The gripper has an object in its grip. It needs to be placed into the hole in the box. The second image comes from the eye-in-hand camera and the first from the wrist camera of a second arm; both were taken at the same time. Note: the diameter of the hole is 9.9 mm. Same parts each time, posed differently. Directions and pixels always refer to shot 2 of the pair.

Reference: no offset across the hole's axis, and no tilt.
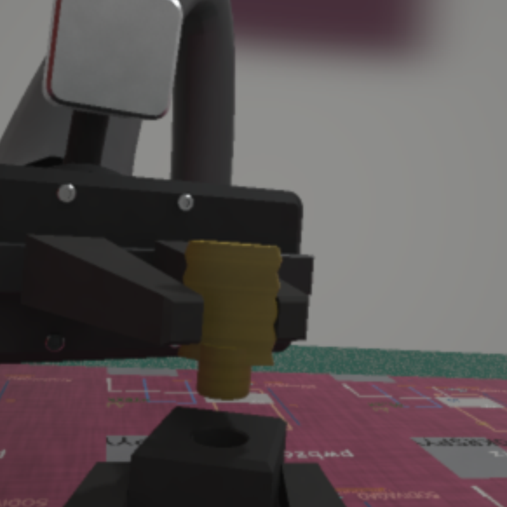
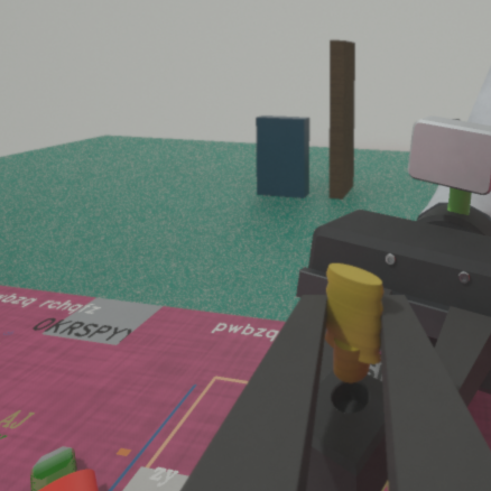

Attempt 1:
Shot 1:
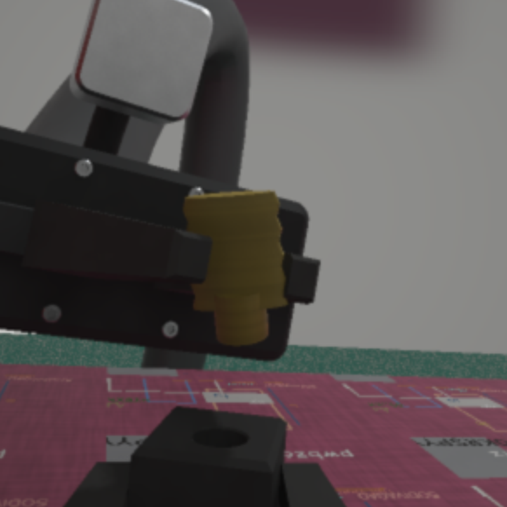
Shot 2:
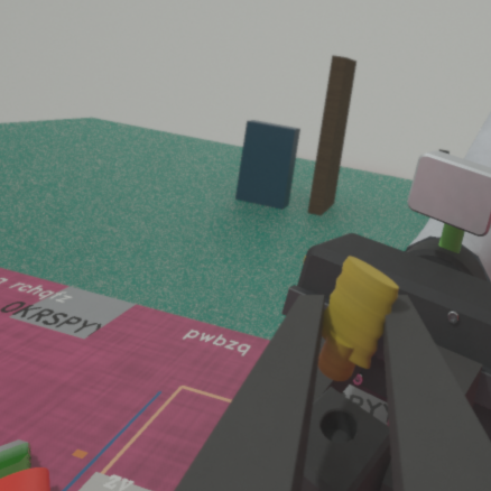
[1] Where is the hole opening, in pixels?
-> (339, 424)
